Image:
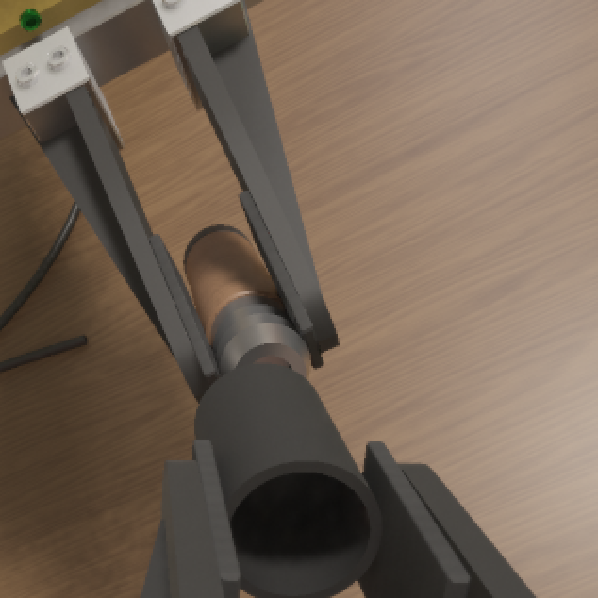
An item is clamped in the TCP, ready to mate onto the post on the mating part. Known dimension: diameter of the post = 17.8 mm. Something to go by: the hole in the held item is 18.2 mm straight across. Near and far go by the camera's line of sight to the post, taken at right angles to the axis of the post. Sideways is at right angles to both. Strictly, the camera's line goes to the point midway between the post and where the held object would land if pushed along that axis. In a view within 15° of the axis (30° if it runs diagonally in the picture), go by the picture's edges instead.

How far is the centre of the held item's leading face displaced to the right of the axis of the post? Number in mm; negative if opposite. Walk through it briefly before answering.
Leading end at (258, 424), post at (269, 378)
Gap along the axis ≈ 24.2 mm
Pushed straight on, it lands at (240, 373)
Its miss has a component of 25.3 px to the left
Scale that way ≈ 5.39 px/mm
Offset = 25.3 / 5.39 = 4.7 mm
So: -4.7

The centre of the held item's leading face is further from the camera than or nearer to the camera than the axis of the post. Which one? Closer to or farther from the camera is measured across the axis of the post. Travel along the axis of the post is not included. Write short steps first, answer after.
Leading end at (258, 424), post at (269, 378)
Gap along the axis ≈ 24.2 mm
Pushed straight on, it lands at (240, 373)
Its miss has a component of 15.1 px nearer to the camera
Scale that way ≈ 4.94 px/mm
Offset = 15.1 / 4.94 = 3.1 mm
So: nearer

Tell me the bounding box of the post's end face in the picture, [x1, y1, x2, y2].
[233, 342, 306, 412]

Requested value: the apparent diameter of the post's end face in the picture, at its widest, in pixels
75

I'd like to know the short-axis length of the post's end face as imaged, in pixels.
68

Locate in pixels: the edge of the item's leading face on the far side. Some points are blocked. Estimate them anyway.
(280, 477)

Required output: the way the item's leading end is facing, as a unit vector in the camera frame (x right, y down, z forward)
[-0.01, -0.43, 0.90]
